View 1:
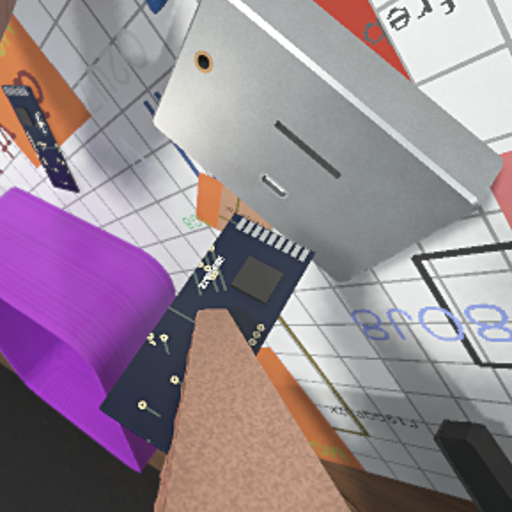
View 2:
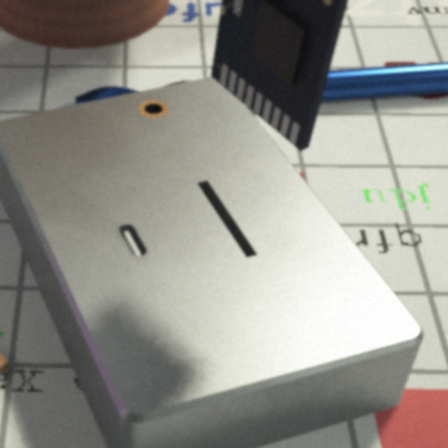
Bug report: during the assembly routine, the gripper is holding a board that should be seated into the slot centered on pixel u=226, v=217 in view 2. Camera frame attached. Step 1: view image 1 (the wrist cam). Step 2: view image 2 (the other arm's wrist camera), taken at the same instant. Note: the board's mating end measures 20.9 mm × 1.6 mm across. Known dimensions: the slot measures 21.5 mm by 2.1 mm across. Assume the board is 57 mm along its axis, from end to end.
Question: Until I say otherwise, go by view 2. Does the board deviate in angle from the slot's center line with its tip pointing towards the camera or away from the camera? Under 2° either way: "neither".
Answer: Away

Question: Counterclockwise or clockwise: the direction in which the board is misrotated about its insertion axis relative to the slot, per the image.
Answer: counterclockwise

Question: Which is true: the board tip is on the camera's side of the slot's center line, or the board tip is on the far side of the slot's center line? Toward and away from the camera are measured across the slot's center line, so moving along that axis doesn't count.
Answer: Camera's side

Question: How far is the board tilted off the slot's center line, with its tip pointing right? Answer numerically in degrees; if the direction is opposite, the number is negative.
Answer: -3

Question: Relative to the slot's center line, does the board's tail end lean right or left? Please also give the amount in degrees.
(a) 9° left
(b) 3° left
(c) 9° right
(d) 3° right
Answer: d
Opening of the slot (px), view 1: (307, 149)
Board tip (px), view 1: (273, 233)
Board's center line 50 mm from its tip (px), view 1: (162, 407)
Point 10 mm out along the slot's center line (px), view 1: (288, 172)
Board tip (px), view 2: (257, 111)
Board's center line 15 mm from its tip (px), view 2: (275, 25)
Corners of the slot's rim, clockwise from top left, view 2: (196, 182), (207, 180), (258, 255), (246, 257)
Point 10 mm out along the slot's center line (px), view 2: (231, 172)
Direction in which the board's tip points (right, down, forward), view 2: [-0.02, 0.61, 0.79]
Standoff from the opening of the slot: 27 mm
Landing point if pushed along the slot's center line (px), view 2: (240, 242)
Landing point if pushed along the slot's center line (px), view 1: (326, 168)
